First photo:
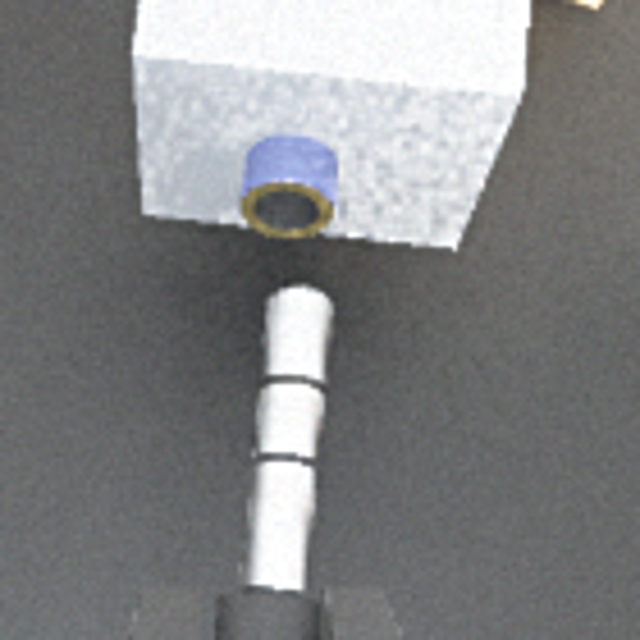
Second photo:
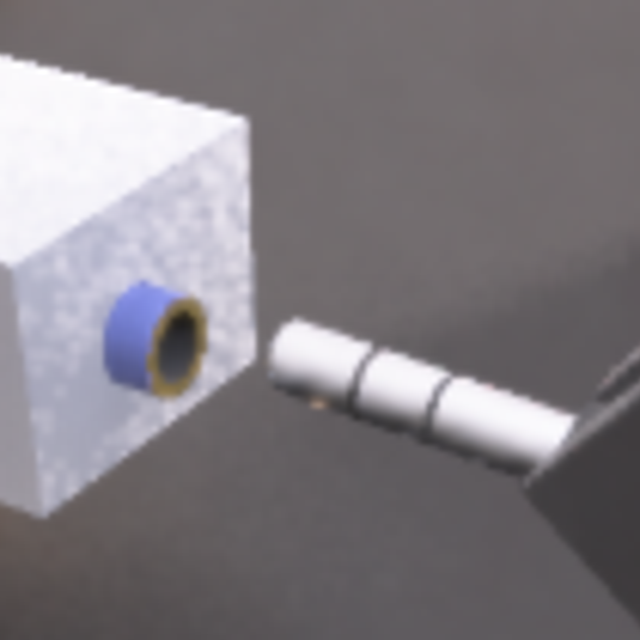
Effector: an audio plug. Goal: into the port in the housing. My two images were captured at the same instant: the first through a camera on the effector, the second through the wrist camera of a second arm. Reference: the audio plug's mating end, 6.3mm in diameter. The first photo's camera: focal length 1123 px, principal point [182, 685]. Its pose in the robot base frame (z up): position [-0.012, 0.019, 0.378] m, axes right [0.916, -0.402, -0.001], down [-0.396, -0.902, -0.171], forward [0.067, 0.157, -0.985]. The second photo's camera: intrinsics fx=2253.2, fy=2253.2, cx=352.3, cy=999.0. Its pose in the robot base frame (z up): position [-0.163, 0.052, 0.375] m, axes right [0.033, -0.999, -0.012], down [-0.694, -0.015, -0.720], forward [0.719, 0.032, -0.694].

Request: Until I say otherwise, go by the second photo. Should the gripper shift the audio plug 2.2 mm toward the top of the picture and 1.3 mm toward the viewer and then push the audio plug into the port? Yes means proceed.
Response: No. That move goes the wrong way. Tilt the audio plug's back end 2° toward the top of the picture and 3° toward the viewer, pivoting on its tip. Shift the audio plug 2.2 mm toward the bottom of the picture and 1.3 mm toward the viewer. Then push it straight in.
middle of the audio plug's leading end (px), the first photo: [301, 296]
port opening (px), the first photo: [286, 210]
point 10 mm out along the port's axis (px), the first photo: [276, 304]
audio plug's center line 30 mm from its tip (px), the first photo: [271, 603]
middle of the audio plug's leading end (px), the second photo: [280, 352]
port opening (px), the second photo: [177, 348]
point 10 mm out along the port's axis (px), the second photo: [269, 376]
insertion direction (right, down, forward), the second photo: [-0.84, -0.36, 0.39]
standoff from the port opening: 9.6 mm
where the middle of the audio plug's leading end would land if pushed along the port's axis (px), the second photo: [191, 326]
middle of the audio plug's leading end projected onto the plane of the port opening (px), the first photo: [310, 206]
